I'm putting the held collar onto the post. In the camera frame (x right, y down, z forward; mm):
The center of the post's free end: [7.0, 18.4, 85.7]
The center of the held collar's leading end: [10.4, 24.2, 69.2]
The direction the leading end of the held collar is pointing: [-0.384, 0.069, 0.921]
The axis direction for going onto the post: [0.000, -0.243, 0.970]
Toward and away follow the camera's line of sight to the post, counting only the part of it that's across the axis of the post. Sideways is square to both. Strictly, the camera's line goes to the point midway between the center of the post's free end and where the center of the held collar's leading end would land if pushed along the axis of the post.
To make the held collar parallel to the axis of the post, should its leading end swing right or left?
right
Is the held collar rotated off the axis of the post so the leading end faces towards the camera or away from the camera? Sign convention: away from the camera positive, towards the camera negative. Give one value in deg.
+13
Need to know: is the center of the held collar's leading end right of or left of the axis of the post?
right
